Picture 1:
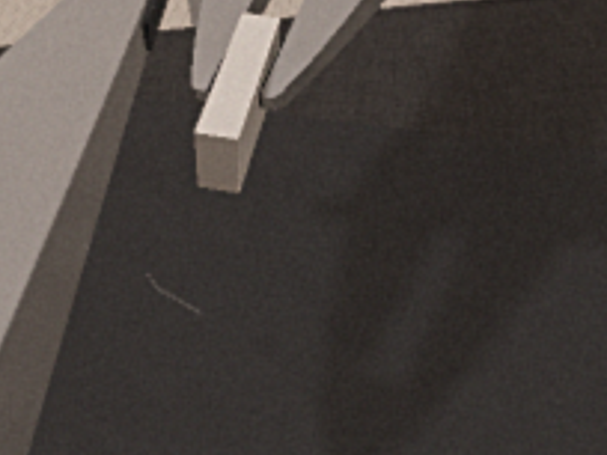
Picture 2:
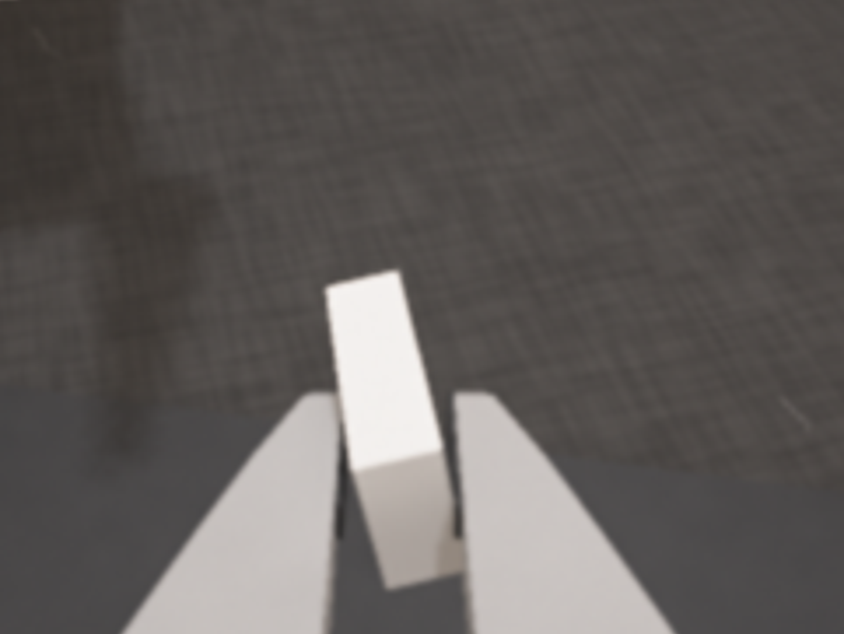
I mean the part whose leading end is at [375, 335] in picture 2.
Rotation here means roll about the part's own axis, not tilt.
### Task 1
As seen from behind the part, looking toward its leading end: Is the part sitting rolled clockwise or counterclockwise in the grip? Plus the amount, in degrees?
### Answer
counterclockwise, 11°
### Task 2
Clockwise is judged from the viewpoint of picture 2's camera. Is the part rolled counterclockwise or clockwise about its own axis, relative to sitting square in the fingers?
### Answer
counterclockwise
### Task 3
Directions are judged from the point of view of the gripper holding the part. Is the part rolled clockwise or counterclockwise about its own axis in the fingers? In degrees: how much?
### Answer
counterclockwise, 11°
